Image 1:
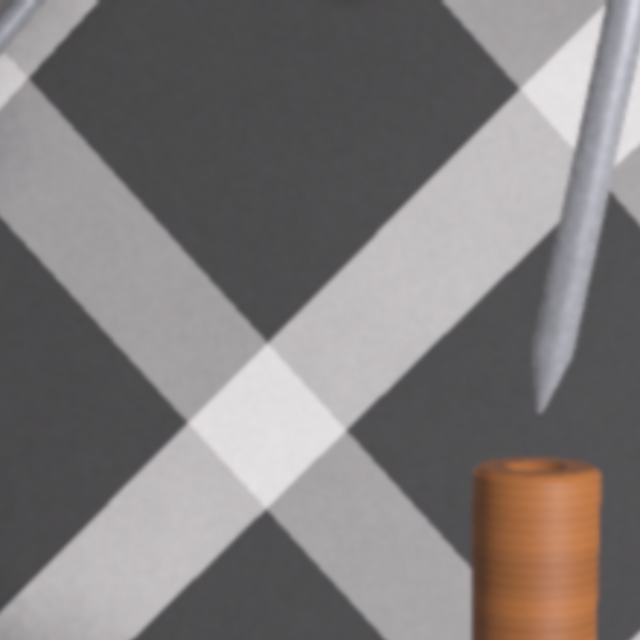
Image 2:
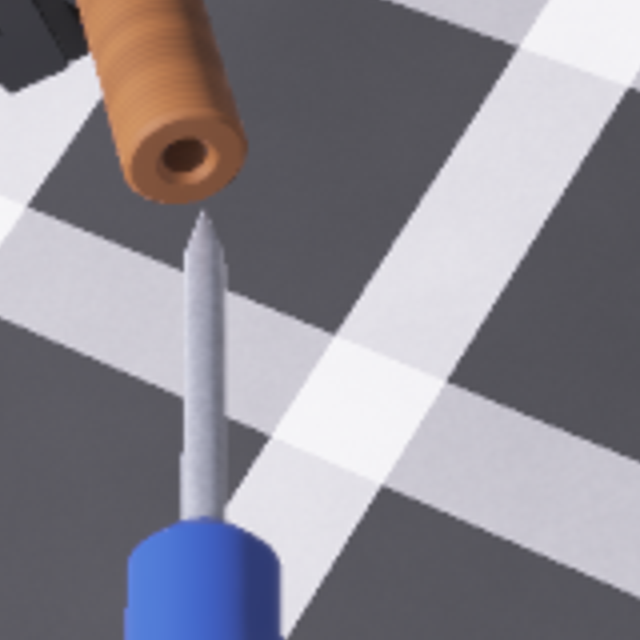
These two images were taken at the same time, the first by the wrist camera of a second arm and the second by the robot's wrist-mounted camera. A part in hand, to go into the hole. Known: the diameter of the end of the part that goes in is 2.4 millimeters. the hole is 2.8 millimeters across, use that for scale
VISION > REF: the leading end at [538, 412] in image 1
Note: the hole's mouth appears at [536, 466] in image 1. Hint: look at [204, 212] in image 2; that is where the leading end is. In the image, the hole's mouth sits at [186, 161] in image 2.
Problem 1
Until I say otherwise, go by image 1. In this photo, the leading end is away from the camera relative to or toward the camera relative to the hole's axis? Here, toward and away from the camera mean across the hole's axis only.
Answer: Away
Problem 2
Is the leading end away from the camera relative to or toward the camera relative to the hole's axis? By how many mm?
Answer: Away, 1.4 mm
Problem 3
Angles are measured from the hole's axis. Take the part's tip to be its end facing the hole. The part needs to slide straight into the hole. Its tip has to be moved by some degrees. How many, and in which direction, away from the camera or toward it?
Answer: 4 degrees, toward the camera.
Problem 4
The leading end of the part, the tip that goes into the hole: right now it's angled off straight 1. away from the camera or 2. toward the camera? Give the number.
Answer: 1
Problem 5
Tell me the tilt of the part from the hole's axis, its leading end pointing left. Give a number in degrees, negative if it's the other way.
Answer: +11
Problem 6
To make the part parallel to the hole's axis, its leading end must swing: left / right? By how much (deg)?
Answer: Right, 11°
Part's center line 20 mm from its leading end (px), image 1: [615, 64]
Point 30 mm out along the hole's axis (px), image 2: [299, 548]
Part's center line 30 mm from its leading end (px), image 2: [204, 617]
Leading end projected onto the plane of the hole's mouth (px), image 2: [194, 177]
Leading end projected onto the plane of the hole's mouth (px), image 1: [537, 462]
